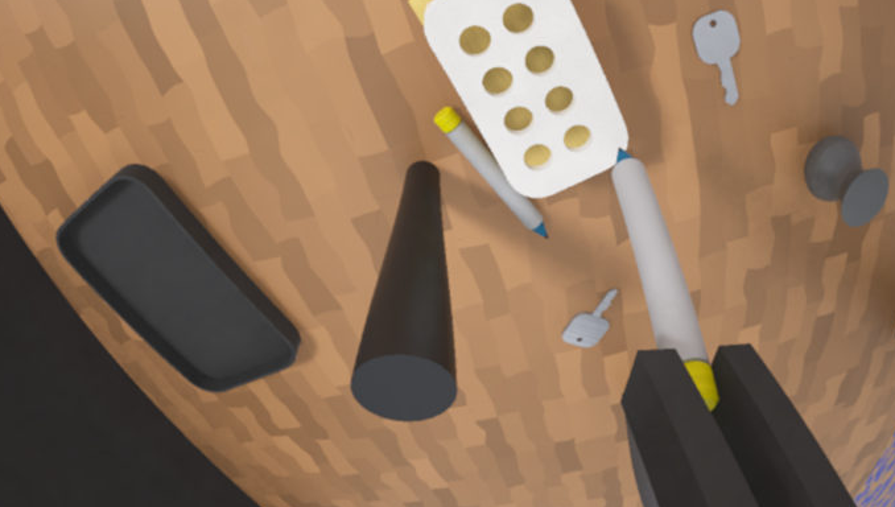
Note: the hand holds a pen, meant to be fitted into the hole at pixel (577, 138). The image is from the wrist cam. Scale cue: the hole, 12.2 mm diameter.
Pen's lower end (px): (619, 148)
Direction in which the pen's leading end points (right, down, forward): [0.10, -0.67, 0.73]
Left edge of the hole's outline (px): (563, 137)
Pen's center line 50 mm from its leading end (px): (656, 260)

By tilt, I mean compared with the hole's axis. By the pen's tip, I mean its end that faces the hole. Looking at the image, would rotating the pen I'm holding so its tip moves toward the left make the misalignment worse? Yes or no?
No

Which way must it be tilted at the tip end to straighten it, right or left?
left
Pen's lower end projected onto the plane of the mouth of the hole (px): (590, 106)

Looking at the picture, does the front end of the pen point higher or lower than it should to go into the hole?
higher

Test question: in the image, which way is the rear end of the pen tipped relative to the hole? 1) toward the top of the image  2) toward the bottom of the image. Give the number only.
2

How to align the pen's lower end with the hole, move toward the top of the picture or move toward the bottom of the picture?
Down

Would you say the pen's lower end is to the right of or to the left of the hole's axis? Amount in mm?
Right, 3.3 mm

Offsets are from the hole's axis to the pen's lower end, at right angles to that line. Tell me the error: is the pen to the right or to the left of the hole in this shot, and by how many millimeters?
To the right, 3.3 millimeters
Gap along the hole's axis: 39.4 mm
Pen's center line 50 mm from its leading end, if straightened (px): (674, 234)
